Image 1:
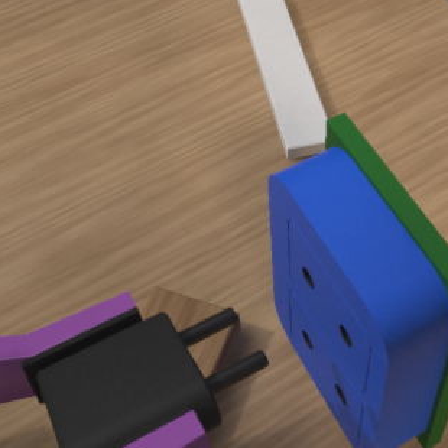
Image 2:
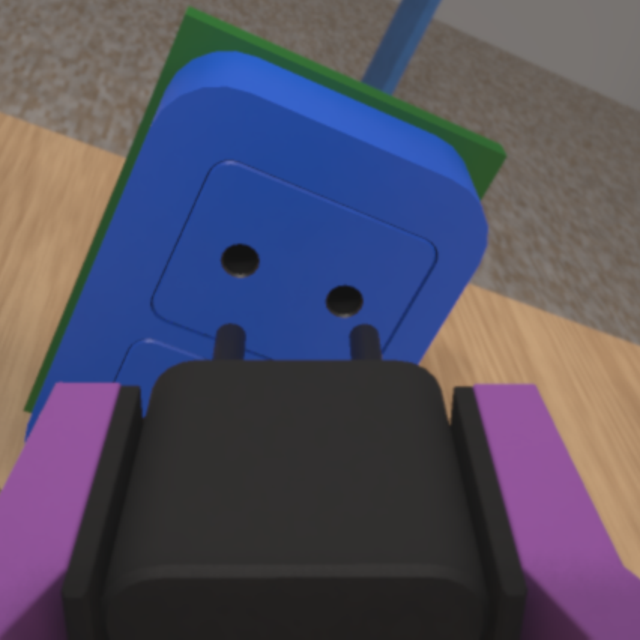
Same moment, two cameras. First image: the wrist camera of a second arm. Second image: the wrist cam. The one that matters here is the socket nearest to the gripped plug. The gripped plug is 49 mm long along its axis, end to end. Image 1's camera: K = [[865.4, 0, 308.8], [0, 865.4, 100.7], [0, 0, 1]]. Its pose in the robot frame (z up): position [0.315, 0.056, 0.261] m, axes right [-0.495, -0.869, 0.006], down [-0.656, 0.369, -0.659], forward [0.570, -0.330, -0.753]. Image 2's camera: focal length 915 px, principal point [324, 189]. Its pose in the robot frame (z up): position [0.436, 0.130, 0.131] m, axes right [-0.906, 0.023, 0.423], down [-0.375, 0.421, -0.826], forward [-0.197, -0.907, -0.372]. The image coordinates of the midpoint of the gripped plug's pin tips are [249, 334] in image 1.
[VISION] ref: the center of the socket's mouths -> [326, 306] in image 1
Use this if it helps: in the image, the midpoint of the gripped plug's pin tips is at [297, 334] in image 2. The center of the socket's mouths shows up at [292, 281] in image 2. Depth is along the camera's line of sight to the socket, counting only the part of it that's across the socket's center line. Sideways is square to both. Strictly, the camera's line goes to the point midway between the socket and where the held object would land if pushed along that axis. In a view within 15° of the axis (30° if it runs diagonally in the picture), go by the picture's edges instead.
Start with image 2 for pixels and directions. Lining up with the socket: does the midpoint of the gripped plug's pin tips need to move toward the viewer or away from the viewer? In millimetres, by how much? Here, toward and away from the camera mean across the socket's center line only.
4.0 mm away
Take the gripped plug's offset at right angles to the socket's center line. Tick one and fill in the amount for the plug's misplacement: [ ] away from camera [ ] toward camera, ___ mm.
Toward camera, 4.0 mm
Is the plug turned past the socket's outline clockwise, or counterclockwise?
counterclockwise
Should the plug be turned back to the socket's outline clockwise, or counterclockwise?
clockwise
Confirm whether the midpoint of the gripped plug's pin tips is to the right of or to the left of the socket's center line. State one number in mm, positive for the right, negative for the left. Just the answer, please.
0.8
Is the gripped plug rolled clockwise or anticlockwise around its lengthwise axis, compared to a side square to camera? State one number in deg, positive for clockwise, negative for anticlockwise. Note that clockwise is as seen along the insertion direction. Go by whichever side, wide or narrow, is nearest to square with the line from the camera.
0
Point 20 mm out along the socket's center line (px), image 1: [257, 341]
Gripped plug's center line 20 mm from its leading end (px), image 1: [174, 373]
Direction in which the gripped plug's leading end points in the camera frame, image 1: [0.87, -0.37, 0.33]
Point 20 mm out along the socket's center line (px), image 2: [291, 351]
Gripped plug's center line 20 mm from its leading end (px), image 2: [297, 425]
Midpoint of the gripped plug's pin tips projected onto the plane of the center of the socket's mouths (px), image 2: [298, 260]
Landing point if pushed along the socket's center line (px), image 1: [324, 296]
